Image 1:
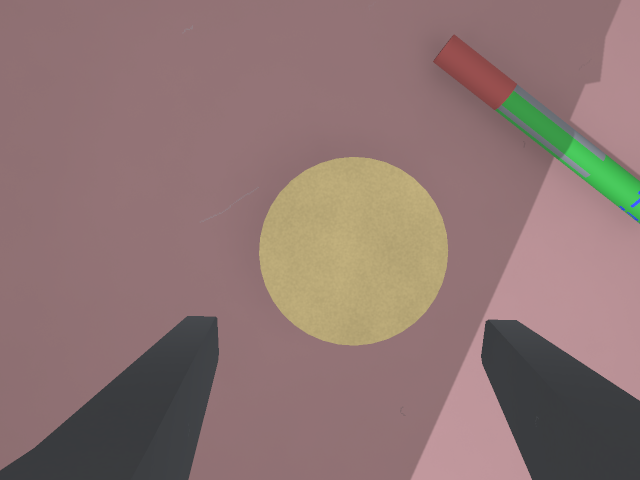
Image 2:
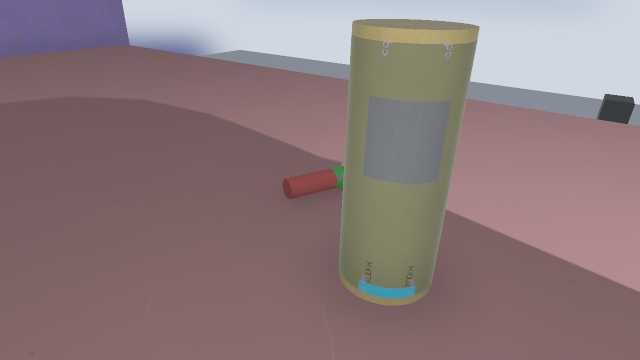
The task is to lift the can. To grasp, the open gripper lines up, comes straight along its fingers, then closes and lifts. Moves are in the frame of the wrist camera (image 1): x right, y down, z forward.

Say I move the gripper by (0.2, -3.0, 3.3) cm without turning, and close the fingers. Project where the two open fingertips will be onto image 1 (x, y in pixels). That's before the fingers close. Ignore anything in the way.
(245, 216) and (456, 219)

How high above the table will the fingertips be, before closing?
12.1 cm

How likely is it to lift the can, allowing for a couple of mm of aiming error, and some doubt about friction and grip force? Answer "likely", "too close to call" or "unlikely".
likely
